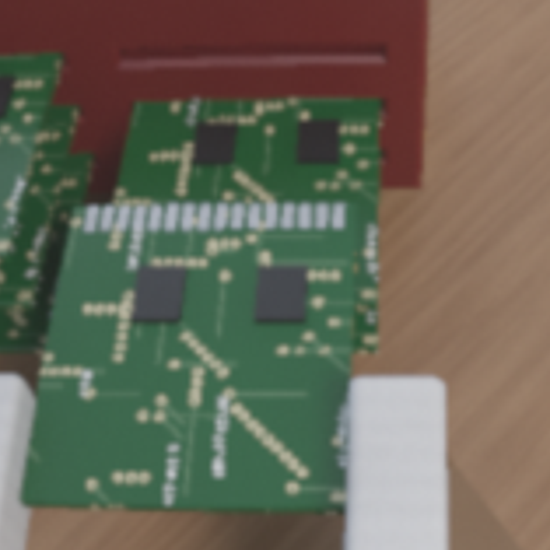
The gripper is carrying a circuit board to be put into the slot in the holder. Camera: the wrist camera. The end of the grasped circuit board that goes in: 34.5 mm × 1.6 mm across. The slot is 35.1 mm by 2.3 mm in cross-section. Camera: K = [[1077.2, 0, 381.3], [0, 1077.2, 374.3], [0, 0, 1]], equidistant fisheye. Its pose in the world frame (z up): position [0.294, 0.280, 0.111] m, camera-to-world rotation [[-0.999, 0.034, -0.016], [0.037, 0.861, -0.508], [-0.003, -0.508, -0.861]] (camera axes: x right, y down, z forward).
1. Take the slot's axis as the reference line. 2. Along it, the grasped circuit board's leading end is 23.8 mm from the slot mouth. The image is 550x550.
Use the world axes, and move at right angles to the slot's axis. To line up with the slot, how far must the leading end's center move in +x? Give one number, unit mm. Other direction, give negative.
-2.5

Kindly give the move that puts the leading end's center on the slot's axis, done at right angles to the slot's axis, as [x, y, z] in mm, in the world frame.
[-2.5, 0.1, 3.0]

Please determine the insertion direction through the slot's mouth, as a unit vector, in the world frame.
[-0.04, -1.00, 0.00]

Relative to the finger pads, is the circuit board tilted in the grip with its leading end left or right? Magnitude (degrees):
0.0°

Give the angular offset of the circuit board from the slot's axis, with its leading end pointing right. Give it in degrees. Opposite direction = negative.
0.0
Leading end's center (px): (213, 206)
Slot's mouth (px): (248, 54)
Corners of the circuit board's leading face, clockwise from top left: (75, 205), (356, 201), (356, 210), (78, 213)
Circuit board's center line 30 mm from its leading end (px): (187, 427)
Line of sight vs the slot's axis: 42.9°
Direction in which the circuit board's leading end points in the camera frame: [0.01, -0.86, 0.51]
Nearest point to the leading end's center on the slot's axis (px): (231, 190)
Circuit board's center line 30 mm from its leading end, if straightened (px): (187, 427)
